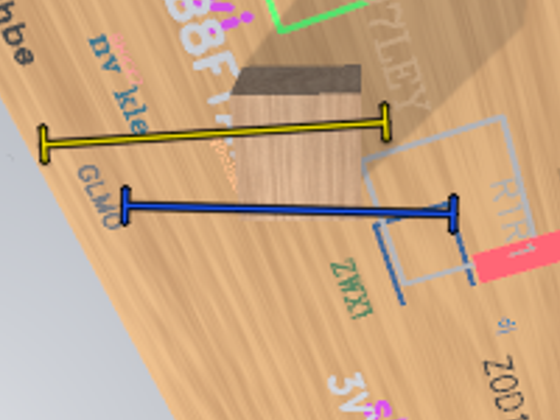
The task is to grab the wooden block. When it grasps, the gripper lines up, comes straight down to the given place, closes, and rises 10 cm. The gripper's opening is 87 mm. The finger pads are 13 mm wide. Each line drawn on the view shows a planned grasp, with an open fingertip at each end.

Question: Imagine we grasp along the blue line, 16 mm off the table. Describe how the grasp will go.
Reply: It's held firmly, and lifts cleanly.
